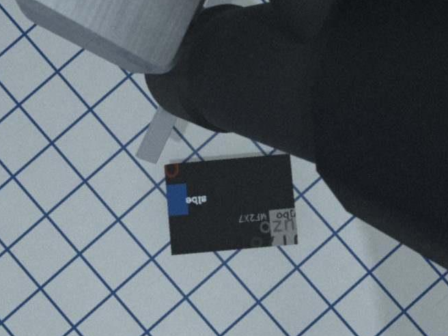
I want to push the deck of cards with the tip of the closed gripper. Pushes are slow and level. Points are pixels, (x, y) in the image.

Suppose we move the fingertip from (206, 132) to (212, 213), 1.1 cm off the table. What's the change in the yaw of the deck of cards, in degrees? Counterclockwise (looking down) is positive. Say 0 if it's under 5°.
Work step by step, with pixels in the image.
In the image, it goes mostly down.
The center of mass is at (231, 202).
The push's line passes left of the center of mass.
Pushing down, left of the center of mass, turns it counterclockwise.
Answer: 33
